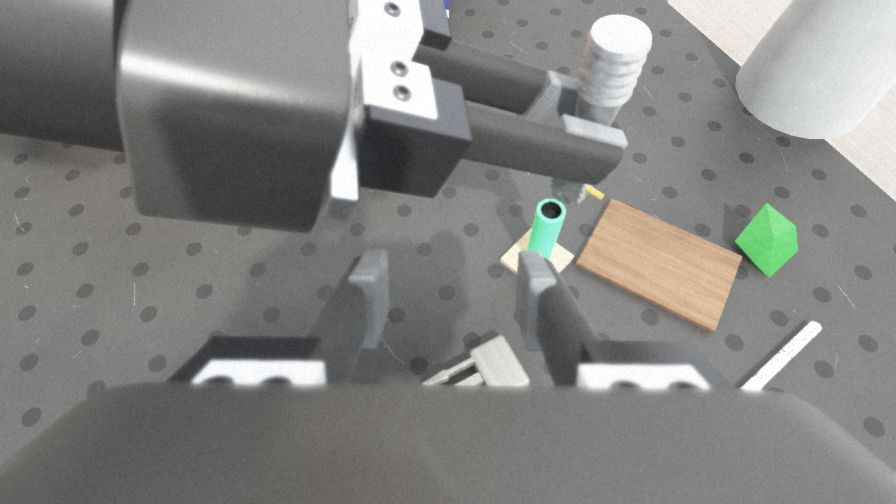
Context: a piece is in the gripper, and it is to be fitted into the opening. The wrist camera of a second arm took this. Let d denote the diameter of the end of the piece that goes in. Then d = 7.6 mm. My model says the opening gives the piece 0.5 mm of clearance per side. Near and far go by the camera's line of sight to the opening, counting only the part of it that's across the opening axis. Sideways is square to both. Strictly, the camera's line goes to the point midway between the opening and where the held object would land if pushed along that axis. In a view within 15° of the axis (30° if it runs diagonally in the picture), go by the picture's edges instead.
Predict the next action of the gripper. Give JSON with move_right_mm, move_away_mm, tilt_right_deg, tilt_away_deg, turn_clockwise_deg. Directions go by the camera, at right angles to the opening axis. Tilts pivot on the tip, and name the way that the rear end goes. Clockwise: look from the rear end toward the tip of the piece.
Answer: {"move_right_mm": -4.6, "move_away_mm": -1.9, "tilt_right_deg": 0, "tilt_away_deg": 0, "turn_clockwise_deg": 0}
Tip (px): (567, 196)
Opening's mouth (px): (551, 210)
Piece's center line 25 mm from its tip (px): (581, 155)
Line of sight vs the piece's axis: 37.0 degrees
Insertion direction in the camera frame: [0.02, 0.48, 0.88]
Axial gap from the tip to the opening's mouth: 9.3 mm
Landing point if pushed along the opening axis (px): (563, 209)
